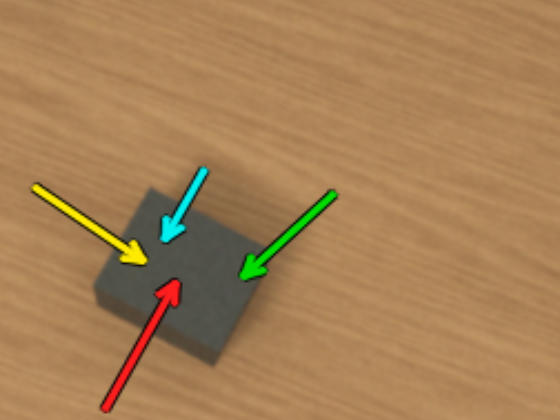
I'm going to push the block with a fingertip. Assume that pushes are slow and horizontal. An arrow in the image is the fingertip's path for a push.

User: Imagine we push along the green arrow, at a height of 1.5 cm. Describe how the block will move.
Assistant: It slides, and turns clockwise by about 10° (seen from above).
